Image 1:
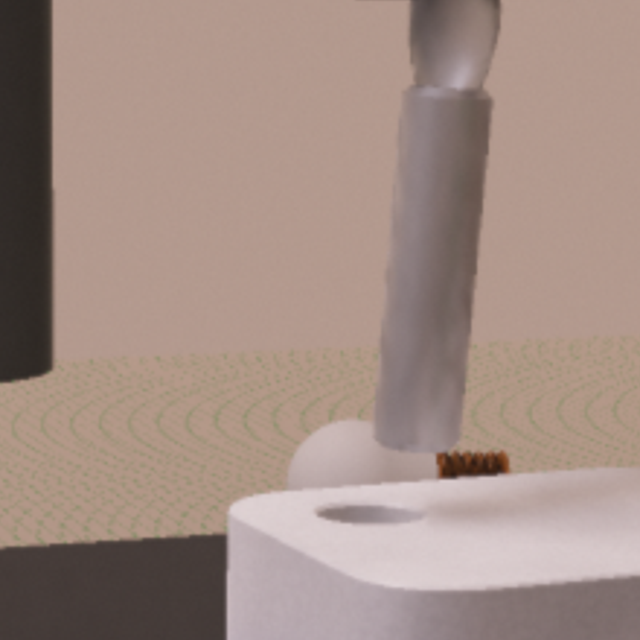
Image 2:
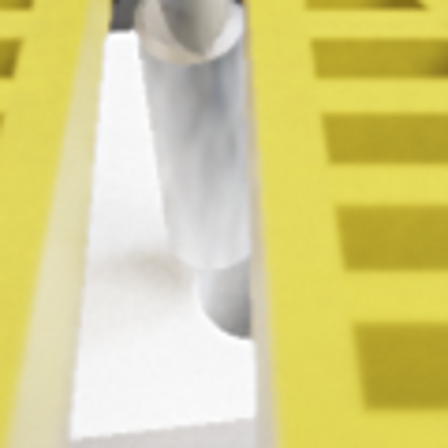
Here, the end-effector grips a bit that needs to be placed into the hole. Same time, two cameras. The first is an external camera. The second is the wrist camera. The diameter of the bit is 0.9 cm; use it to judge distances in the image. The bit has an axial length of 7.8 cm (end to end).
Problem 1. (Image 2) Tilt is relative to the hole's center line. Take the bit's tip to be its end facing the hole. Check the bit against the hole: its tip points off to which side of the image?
Right

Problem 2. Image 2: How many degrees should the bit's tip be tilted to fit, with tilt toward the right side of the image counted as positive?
-3°

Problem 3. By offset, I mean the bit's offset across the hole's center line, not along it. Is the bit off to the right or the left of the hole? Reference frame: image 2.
It's off to the left.

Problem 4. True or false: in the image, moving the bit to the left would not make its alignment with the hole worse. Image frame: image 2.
False

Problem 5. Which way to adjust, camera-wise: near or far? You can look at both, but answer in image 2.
Near.
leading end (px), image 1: (415,446)
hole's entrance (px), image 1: (370,512)
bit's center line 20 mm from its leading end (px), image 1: (433,245)
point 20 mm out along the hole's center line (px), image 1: (377,316)
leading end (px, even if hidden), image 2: (213,232)
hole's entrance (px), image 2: (253,286)
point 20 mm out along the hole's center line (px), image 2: (254,178)
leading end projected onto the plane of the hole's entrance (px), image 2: (214,268)
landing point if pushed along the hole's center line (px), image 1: (412,514)
